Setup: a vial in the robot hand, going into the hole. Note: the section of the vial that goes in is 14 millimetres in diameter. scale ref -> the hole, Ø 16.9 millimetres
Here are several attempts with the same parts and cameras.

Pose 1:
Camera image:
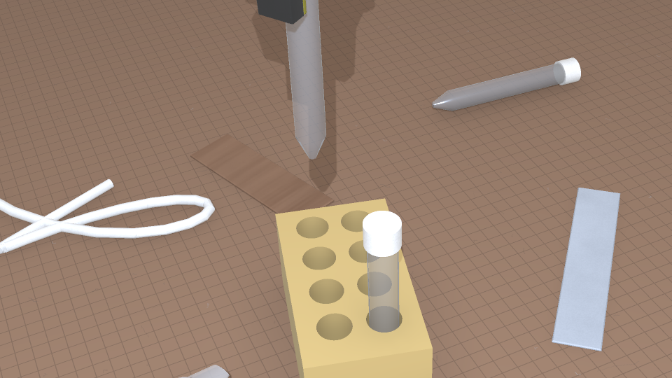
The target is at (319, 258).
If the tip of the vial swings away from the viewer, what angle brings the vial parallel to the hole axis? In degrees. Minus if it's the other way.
0
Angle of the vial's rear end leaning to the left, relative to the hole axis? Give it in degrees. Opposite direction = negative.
0
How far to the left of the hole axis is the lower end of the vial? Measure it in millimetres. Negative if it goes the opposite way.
-0.5

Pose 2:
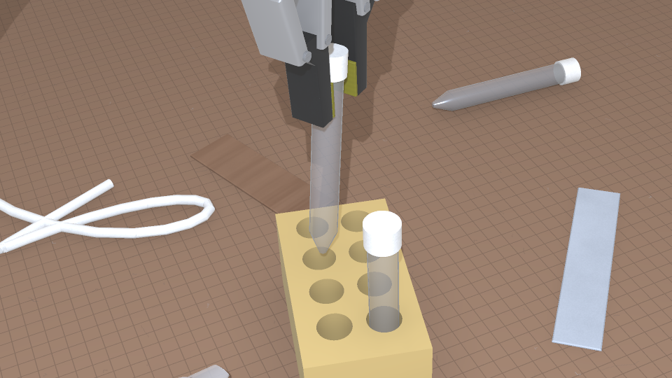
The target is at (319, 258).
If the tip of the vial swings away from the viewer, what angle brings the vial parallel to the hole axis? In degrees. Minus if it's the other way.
+9
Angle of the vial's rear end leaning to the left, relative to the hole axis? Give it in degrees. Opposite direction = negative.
-5
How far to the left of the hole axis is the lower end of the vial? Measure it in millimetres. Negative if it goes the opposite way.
-2.0

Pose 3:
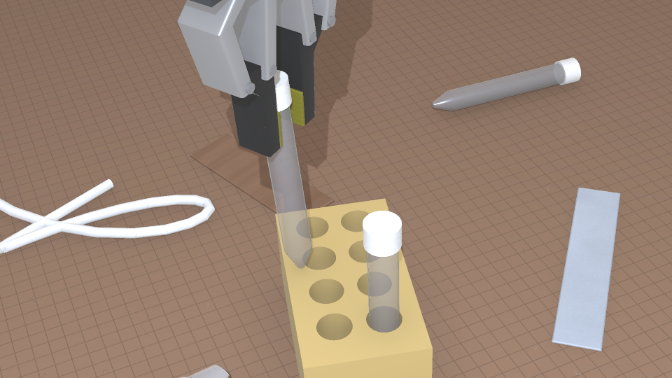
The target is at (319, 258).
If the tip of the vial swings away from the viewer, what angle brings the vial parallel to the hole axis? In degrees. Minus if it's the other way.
+3
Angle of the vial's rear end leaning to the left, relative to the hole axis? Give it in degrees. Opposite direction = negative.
+3
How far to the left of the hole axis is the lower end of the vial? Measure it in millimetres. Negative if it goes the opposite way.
+9.3

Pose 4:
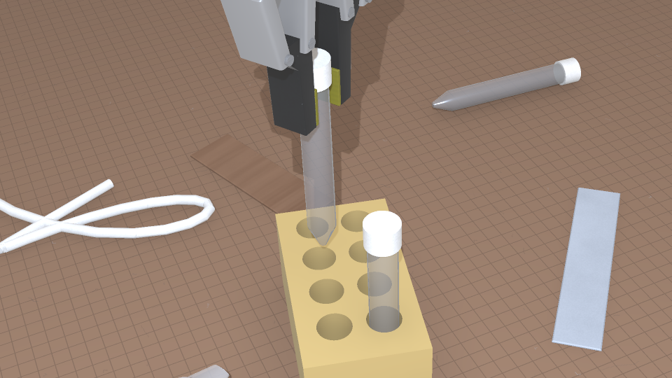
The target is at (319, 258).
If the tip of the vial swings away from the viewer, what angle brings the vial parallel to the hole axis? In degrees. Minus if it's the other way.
-1
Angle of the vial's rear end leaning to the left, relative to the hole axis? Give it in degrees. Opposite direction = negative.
0
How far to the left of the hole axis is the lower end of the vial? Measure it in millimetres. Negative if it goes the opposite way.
-2.5

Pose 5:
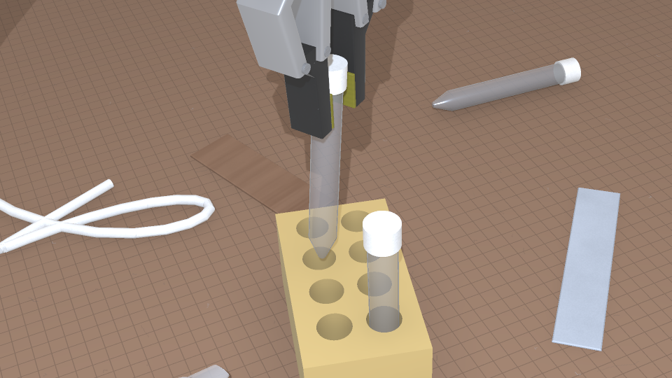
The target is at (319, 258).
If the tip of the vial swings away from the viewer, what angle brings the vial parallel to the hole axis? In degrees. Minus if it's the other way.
+5
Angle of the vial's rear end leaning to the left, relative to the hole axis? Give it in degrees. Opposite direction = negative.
-5
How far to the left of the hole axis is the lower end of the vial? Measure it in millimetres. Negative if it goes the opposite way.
-1.4

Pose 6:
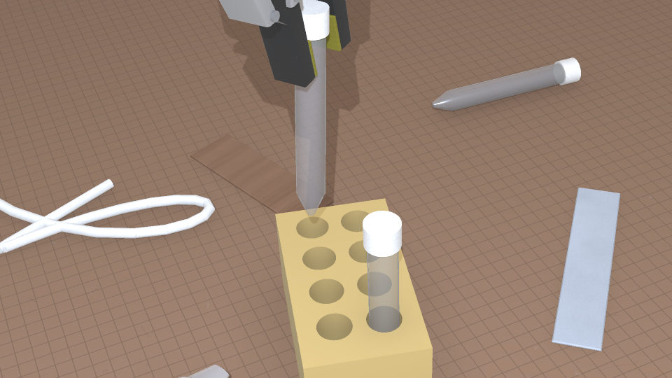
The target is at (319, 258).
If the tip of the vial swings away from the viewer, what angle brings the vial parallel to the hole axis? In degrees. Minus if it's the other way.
+6
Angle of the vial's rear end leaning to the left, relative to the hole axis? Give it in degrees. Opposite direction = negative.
-3
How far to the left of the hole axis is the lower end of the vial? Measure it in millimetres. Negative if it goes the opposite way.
+2.3

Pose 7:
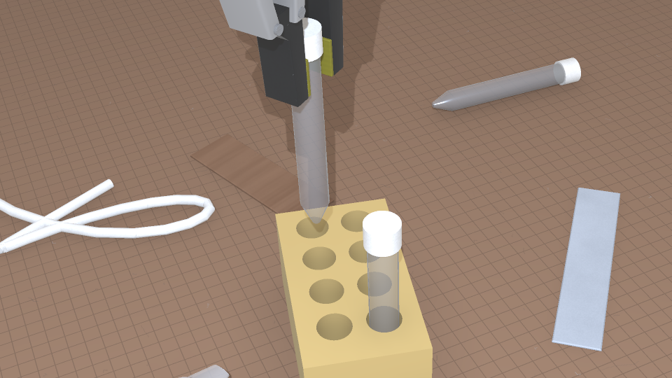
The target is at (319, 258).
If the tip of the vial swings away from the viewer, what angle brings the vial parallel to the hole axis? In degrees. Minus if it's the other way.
0
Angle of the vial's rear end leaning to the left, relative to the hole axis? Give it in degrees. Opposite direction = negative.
0
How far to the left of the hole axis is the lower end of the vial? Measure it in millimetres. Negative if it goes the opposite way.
0.0
